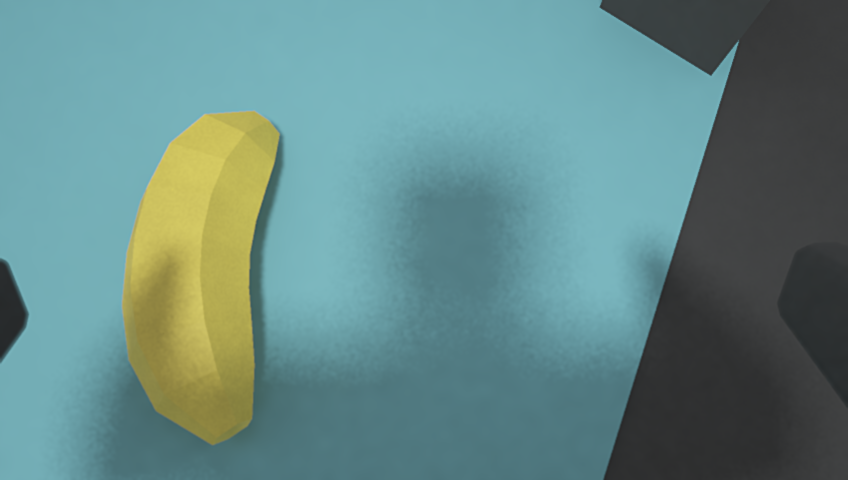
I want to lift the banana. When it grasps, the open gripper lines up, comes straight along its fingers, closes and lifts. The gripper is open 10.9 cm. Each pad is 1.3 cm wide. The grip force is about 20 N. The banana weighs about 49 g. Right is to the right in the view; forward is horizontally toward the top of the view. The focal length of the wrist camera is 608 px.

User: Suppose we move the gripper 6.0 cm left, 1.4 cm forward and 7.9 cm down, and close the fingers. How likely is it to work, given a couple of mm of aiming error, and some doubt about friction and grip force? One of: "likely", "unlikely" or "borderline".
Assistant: likely

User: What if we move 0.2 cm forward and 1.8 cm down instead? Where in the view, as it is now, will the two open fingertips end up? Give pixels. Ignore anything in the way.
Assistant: (85, 308) and (724, 299)
